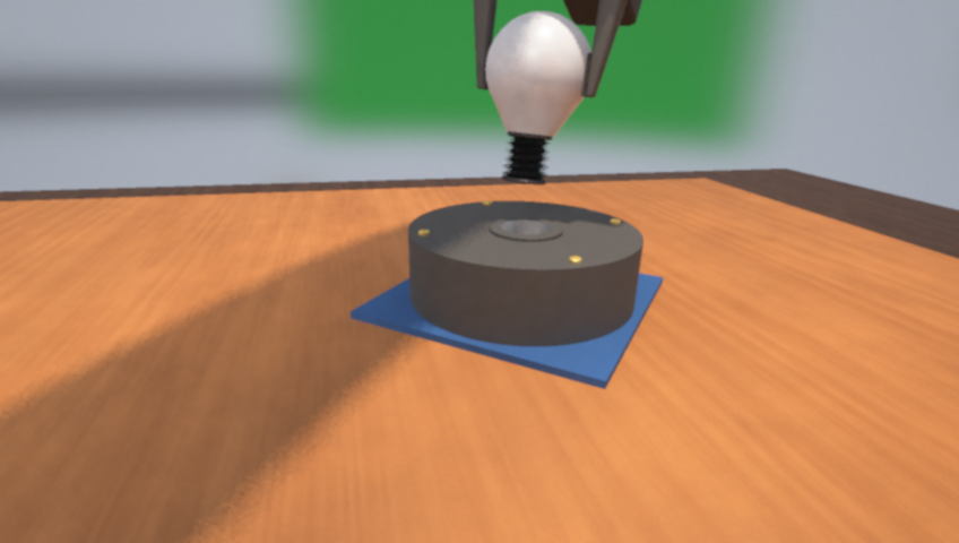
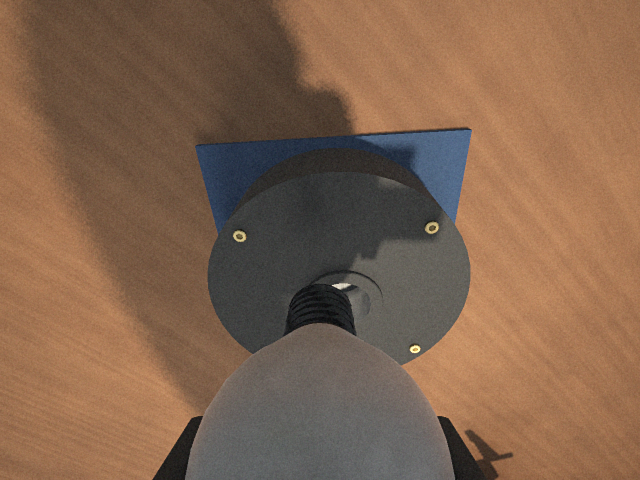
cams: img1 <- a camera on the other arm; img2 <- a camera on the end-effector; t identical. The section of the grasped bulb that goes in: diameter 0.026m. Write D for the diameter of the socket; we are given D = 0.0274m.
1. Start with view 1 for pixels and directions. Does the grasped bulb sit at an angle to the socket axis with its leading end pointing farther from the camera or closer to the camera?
Closer
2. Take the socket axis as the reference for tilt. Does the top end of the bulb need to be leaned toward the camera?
Yes
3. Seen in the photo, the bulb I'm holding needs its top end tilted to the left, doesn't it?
Yes
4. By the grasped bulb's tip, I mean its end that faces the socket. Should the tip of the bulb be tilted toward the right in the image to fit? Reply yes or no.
yes
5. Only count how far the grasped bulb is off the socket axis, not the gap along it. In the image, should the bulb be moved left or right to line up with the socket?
Right
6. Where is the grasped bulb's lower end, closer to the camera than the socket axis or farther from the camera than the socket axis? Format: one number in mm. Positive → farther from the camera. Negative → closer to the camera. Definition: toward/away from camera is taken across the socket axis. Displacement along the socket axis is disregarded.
19
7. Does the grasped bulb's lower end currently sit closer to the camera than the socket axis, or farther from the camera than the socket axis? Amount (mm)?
Farther, 19 mm
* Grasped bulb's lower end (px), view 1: (523, 181)
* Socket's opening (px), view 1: (526, 227)
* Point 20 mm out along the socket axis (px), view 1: (528, 190)
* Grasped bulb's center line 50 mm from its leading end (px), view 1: (536, 87)
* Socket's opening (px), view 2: (342, 305)
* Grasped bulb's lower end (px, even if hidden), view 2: (320, 309)
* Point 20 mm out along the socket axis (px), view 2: (344, 337)
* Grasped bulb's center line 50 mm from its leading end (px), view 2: (320, 425)
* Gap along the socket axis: 20 mm
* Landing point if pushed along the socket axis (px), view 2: (320, 278)
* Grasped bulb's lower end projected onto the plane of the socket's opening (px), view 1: (521, 217)
